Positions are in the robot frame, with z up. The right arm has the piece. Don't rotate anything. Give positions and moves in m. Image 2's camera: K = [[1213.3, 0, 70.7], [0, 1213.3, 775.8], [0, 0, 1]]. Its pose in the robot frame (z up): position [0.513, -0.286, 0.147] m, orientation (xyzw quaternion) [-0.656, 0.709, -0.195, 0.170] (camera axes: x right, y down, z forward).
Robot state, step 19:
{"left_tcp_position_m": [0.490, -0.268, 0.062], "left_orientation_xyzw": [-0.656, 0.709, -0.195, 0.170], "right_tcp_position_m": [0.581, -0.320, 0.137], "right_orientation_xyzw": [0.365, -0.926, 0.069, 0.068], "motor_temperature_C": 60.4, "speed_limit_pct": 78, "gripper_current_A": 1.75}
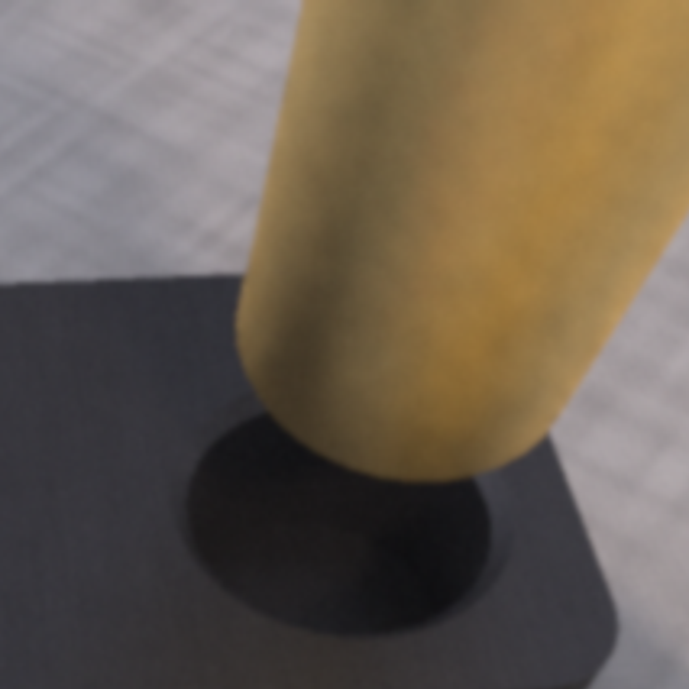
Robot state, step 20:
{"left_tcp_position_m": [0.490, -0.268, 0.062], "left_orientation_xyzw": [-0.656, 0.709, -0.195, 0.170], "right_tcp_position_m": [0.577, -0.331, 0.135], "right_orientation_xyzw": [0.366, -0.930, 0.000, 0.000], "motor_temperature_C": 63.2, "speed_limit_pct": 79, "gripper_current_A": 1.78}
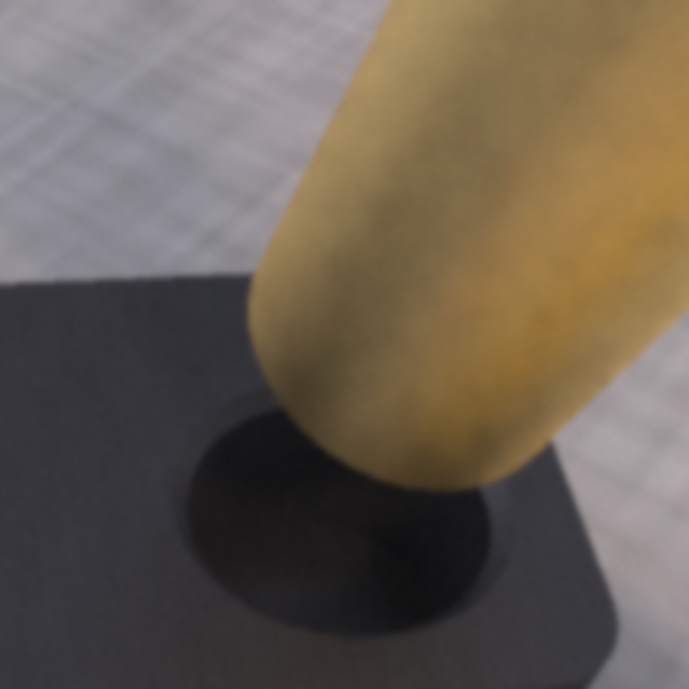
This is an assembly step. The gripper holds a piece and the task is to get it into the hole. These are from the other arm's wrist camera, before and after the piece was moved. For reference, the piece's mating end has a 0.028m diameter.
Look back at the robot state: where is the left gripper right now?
[0.490, -0.268, 0.062]
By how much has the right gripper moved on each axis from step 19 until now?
[-0.004, -0.011, -0.002]
